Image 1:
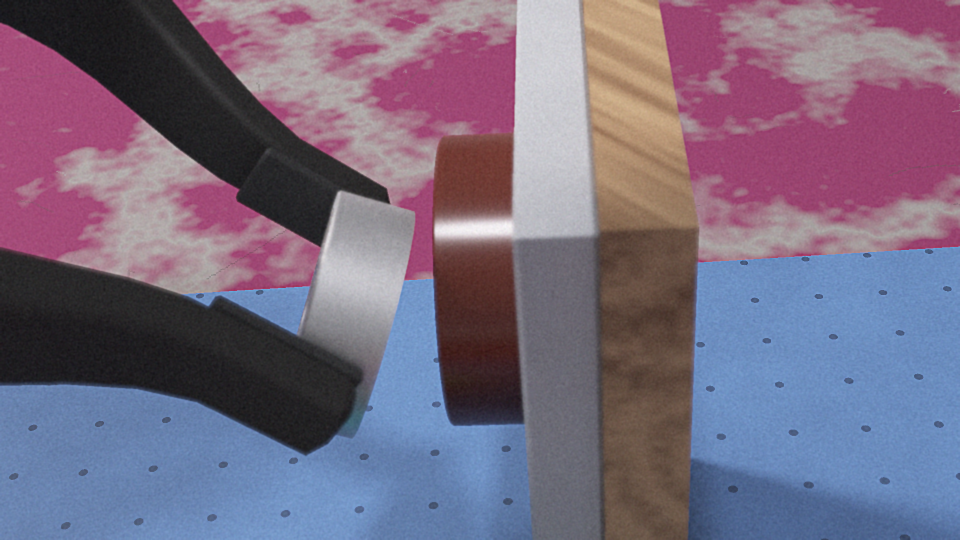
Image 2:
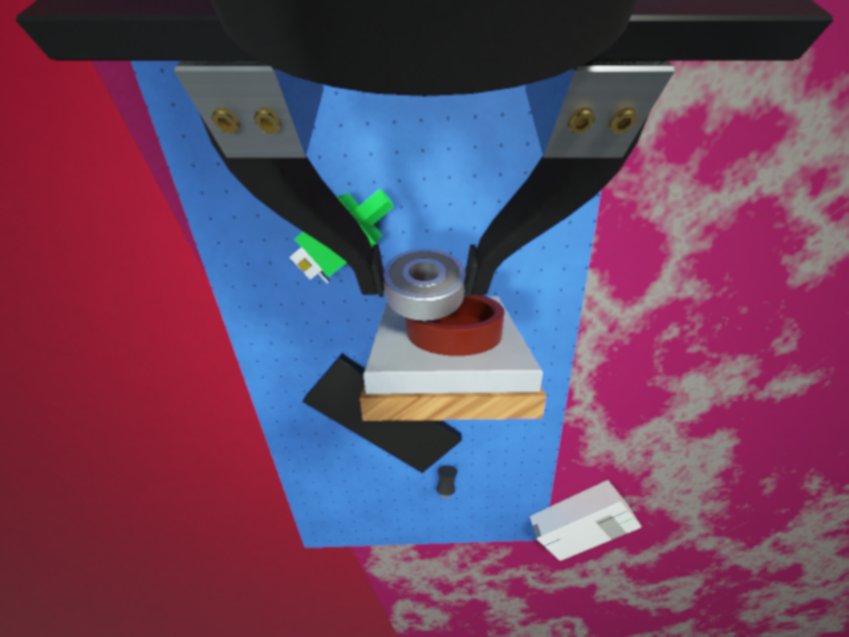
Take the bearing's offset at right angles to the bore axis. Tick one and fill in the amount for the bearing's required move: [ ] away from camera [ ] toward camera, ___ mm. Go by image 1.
Away from camera, 13 mm
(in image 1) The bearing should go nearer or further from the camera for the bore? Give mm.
Further, 13 mm.
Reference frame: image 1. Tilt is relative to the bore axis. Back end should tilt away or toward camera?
away
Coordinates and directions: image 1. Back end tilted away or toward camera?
toward
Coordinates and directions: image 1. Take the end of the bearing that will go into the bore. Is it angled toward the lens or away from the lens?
Away from the lens
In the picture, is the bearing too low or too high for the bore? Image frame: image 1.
It's too low in the picture.
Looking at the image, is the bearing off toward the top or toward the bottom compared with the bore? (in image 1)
It's off toward the bottom of the image.
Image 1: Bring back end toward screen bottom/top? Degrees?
Toward screen bottom, 17°
